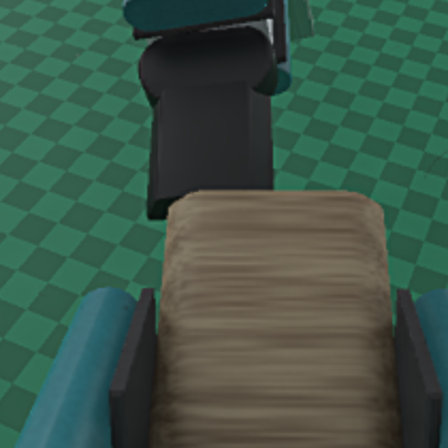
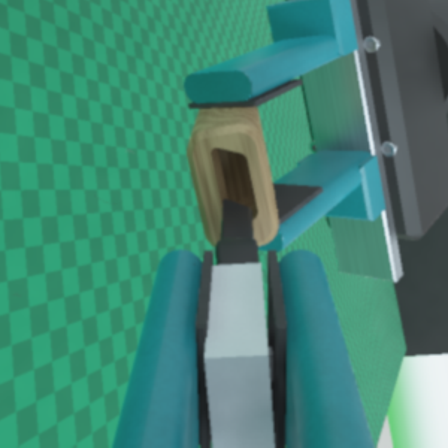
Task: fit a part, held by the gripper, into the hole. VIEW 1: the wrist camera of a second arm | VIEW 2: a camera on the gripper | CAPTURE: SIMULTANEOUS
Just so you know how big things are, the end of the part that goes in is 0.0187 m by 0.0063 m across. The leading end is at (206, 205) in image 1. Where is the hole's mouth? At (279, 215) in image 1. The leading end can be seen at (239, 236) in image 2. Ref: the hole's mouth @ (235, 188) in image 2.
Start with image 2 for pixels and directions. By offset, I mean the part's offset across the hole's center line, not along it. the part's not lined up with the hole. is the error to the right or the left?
to the right

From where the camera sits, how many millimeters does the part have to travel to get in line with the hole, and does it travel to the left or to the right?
0.9 mm, to the left

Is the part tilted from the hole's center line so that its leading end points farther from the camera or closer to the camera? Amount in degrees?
closer, 2.0°

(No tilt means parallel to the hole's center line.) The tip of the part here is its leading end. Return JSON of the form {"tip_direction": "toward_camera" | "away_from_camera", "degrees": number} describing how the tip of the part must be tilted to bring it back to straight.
{"tip_direction": "away_from_camera", "degrees": 2.0}

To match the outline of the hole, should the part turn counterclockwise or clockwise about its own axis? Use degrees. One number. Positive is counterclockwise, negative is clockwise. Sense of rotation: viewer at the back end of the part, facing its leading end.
+7.5

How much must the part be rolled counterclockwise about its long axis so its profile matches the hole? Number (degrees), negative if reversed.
+7.5

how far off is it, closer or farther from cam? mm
farther, 10.2 mm

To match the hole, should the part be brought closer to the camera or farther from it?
Closer

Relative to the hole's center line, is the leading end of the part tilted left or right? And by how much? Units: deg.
left, 0.3°

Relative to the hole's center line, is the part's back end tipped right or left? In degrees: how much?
right, 0.3°
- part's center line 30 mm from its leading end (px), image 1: (209, 44)
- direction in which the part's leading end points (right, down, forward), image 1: [0.03, 0.79, -0.62]
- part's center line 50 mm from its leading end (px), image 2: (241, 399)
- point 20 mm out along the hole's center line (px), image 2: (235, 224)
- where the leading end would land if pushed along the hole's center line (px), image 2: (239, 232)
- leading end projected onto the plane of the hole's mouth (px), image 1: (205, 219)

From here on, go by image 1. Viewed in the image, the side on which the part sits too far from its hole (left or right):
Left
